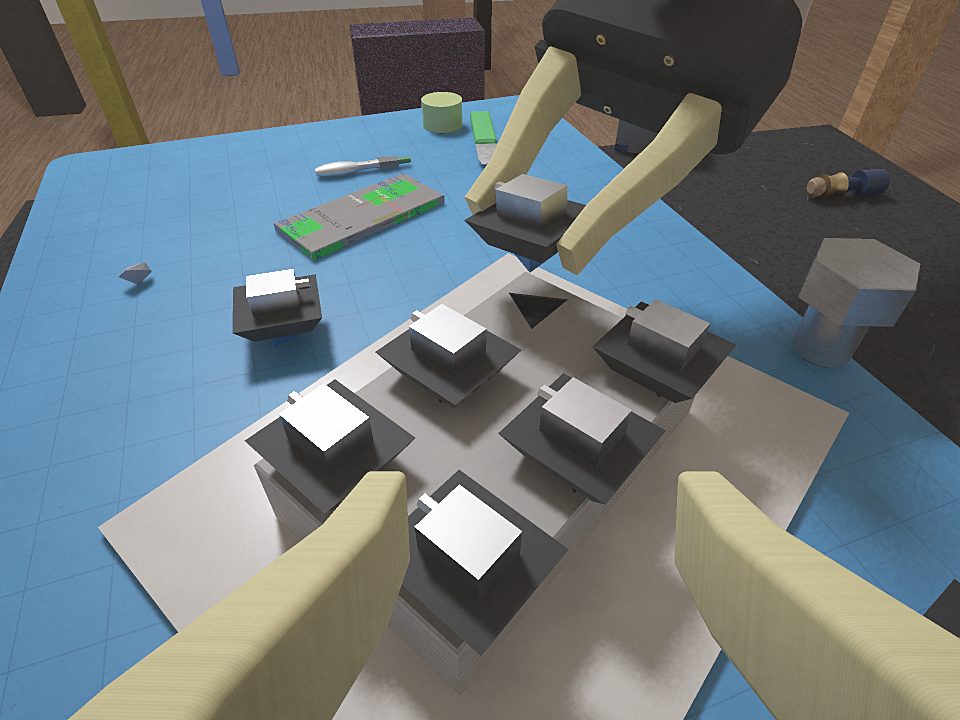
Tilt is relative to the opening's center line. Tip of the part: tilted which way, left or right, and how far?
5° to the right

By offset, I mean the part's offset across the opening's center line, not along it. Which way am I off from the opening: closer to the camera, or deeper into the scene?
Deeper into the scene.

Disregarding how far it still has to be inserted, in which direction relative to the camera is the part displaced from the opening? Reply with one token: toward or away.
away

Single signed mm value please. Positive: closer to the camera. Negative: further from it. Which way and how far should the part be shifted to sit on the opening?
7.3

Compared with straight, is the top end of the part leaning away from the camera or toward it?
Away

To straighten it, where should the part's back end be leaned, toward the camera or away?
It should be leaned toward the camera.

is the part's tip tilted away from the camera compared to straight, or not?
no

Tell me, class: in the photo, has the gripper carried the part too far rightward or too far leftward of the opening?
It has carried it too far leftward.
